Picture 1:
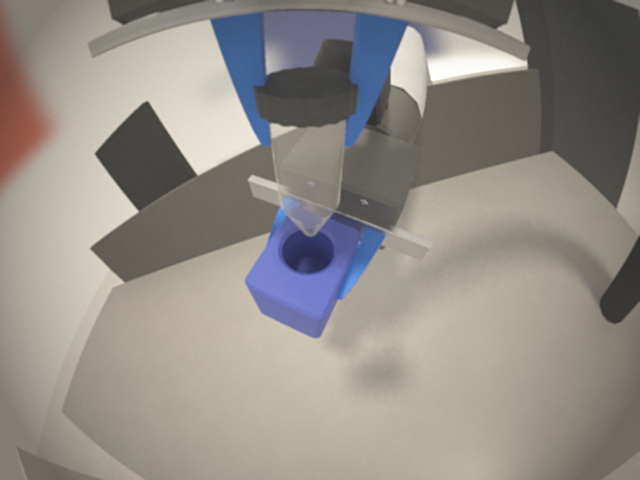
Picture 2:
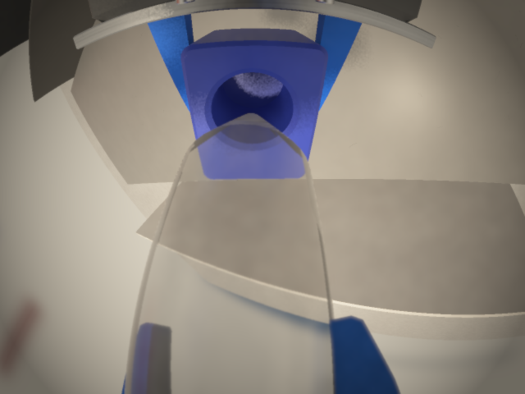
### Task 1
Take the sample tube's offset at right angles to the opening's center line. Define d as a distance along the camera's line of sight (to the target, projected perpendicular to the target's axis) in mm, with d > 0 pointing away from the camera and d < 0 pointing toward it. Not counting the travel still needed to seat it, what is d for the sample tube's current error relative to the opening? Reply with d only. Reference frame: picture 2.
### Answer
-3.2
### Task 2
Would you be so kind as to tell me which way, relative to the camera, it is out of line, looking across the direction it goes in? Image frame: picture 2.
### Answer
Toward the camera
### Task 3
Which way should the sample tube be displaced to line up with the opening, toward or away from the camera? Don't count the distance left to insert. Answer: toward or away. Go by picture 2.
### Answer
away
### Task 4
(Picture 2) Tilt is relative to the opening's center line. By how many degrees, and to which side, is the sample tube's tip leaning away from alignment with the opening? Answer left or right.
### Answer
2 degrees, right
